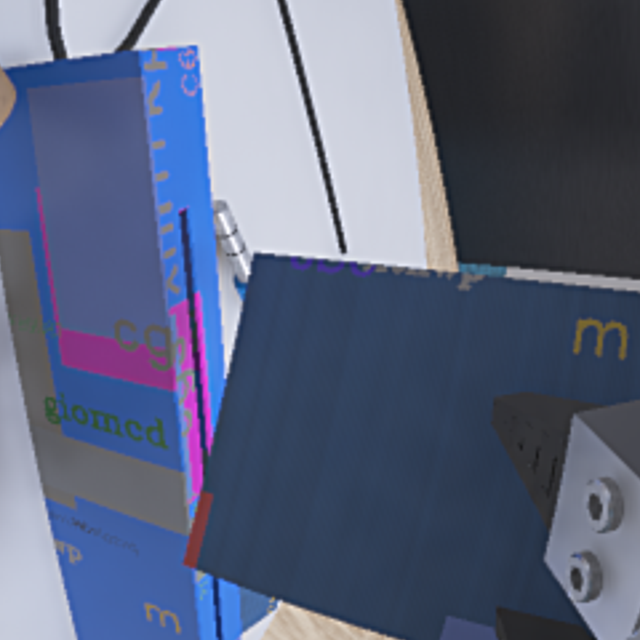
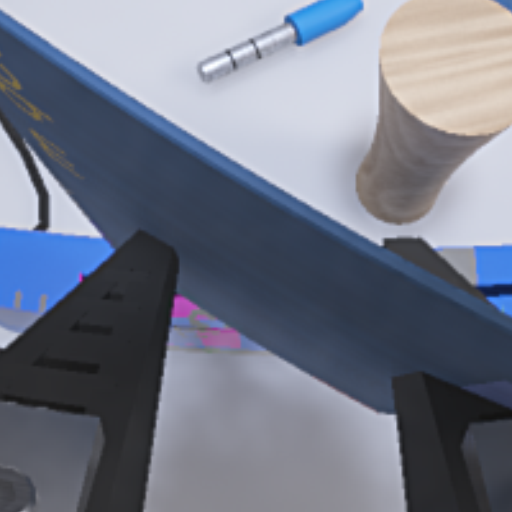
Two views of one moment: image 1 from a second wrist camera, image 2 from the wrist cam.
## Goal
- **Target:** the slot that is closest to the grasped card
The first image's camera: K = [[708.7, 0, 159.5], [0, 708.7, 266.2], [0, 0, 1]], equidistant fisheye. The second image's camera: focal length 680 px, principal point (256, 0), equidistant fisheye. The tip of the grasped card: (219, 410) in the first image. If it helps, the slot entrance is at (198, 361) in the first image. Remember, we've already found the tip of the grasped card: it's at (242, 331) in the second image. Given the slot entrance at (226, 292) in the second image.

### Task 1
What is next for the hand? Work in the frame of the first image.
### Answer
Roll the grasped card 31° counterclockwise, as seen from its back end. Shift the grasped card 7.4 mm up in the image and 5.9 mm away from the camera. Then push it straight in.

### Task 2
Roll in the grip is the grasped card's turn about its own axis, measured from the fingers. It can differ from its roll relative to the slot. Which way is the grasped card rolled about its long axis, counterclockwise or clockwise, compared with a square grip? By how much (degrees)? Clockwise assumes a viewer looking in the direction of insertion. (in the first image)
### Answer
clockwise, 31°
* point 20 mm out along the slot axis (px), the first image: (298, 380)
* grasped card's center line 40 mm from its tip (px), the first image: (455, 462)
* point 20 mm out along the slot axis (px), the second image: (222, 267)
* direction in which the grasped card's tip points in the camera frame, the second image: [0.00, 0.56, 0.83]
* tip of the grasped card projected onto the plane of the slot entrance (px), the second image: (242, 339)
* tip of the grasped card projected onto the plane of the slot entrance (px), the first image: (171, 399)

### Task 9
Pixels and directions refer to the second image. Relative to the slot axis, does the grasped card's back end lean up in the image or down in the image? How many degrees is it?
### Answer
down, 2°

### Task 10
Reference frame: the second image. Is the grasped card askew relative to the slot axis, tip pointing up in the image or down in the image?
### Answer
up

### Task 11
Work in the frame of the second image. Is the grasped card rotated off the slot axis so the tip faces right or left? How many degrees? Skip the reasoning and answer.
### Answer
0°
